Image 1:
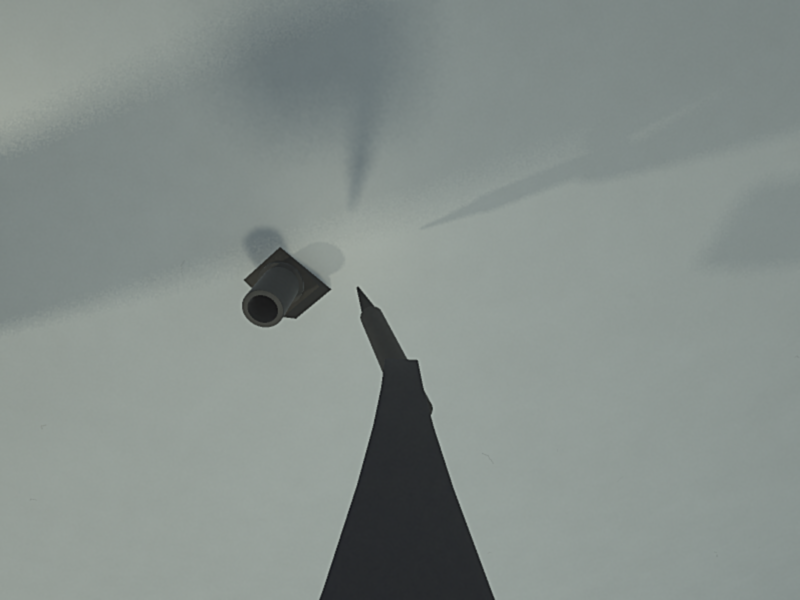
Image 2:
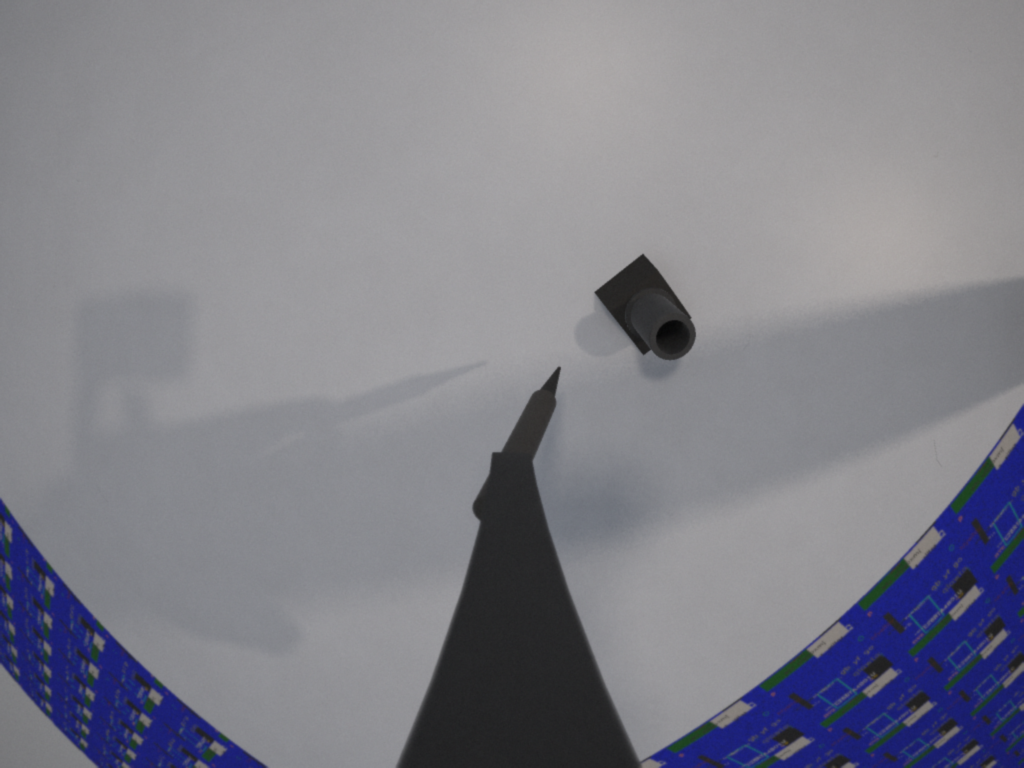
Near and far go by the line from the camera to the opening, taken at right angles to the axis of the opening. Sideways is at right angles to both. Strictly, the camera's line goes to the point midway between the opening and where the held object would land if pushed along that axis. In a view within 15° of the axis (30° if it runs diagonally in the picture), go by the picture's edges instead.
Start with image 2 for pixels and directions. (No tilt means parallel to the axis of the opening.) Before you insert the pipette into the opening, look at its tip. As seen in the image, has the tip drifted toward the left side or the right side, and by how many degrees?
The right side, 14 degrees
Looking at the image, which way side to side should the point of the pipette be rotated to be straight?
Left
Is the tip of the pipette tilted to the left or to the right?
The tip is tilted to the right.
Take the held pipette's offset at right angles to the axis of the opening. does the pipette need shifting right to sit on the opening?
yes
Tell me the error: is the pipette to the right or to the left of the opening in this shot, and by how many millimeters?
To the left, 39.5 millimeters
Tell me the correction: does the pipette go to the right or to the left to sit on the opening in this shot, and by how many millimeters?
To the right, 39.5 millimeters
